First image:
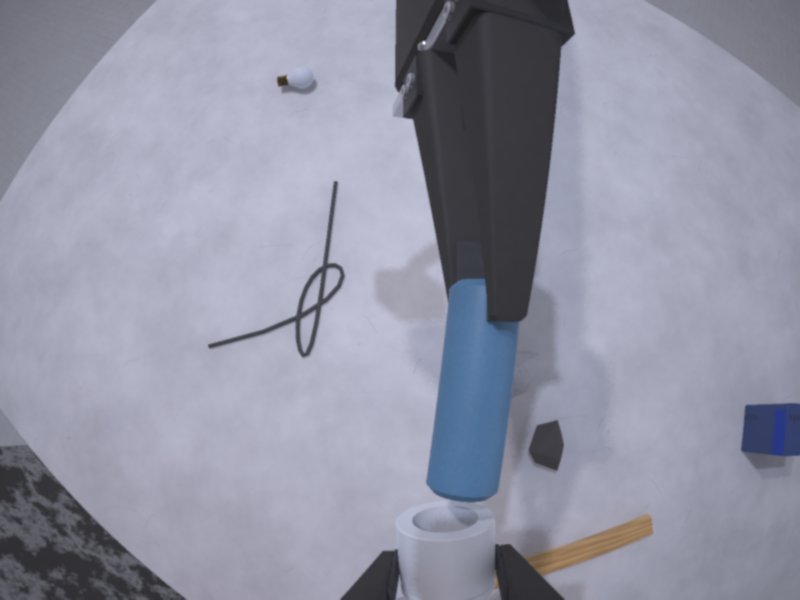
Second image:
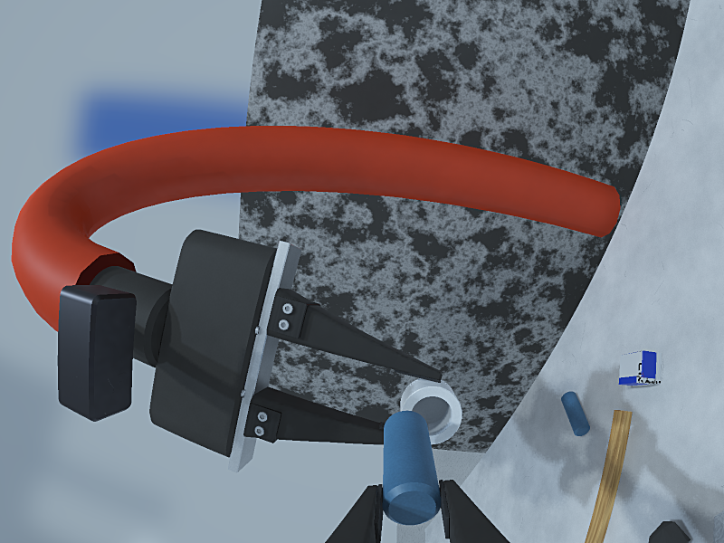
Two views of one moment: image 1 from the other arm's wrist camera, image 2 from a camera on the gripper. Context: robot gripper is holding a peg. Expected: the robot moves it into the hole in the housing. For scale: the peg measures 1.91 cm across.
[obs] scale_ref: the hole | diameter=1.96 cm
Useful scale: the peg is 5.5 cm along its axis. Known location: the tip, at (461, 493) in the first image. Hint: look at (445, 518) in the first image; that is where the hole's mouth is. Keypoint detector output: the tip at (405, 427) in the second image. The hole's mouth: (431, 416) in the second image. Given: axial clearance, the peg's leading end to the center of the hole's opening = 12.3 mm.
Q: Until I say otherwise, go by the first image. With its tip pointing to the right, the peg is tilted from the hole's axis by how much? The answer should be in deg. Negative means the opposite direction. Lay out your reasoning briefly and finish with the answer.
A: Tip at (461, 493)
50 mm back along its center line: (484, 305)
If it were straight, that would be at (450, 303)
The difference has a component of 34.8 px to the right
At about 3.88 px/mm, that's 34.8 / 3.88 = 9.0 mm
Its rear end leans asin(9.0 / 50) = 10° that way, so its tip points to the left
Answer: -10

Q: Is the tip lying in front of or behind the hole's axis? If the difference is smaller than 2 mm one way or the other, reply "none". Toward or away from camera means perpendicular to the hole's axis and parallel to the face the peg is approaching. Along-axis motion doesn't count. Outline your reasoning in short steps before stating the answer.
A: The first image: tip at (461, 493), hole at (445, 518)
The second image: tip at (405, 427), hole at (431, 416)
Let g be the gap along the axis, d the offset away from the first image's camera, and s the offset to the right in the first image
s ≈ 4.6 mm
In the first image it looks 6.4 mm out along the axis: 0.91 g + 0.41 d - 0.01 s = 6.4
In the second image it looks -12.2 mm across the axis (right is positive): 0.86 d - 0.51 s = -12.2
Solving: g = 12.2 mm, d = -11.5 mm
Answer: in front

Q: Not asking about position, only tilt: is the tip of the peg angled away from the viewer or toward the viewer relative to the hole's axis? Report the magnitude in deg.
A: toward, 5 degrees
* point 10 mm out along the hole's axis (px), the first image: (443, 487)
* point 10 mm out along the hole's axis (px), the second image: (433, 422)
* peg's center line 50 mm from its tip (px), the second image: (411, 498)
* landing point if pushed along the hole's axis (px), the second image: (405, 419)
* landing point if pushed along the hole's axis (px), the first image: (462, 534)
